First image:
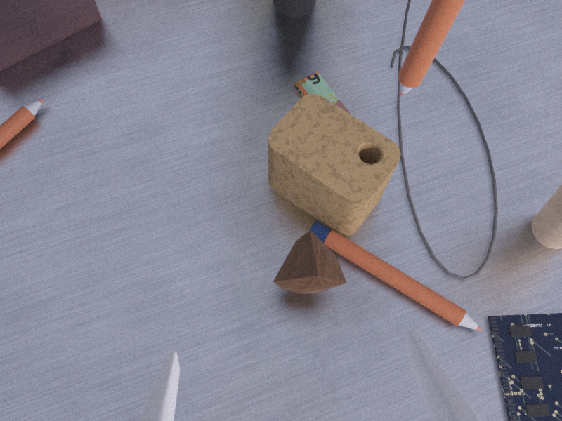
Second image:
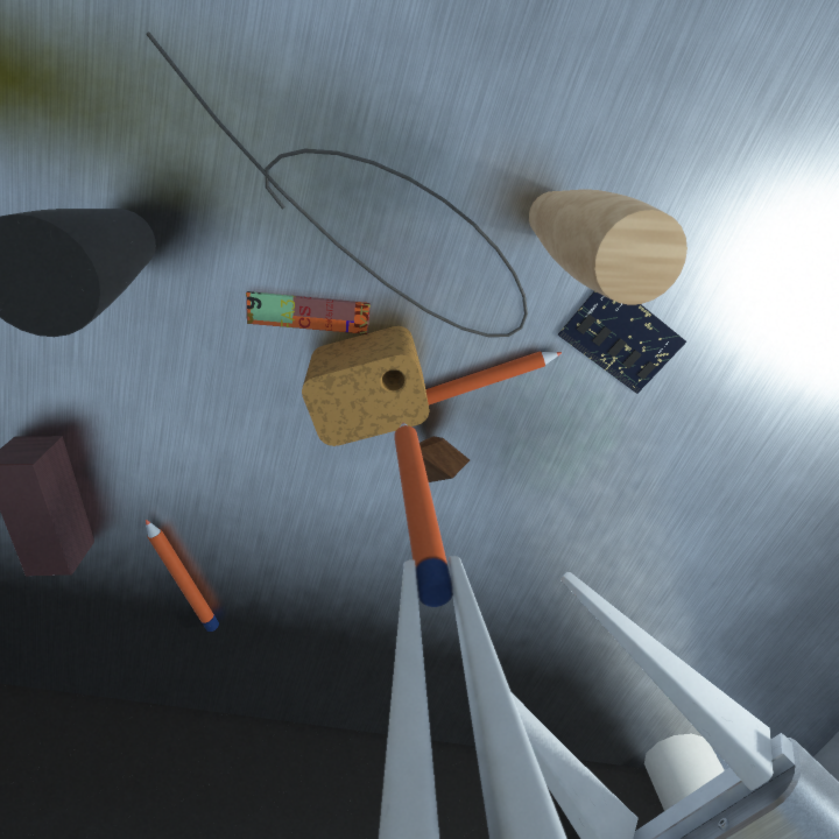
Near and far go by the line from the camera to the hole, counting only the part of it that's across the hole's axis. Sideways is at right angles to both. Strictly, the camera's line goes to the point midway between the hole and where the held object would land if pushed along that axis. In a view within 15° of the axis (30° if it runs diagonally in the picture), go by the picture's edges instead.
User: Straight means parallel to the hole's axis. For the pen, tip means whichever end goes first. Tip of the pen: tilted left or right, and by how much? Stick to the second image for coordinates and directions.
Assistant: Left by 2.6°

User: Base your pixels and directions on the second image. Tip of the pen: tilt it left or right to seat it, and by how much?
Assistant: Right by 2.6°

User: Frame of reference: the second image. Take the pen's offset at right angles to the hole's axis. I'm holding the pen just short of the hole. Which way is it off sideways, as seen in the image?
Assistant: Right.

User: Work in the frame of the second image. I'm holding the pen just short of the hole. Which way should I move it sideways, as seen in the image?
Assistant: Left.

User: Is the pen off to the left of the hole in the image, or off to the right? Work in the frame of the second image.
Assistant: It's off to the right.

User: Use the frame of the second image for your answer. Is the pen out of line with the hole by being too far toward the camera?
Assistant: Yes
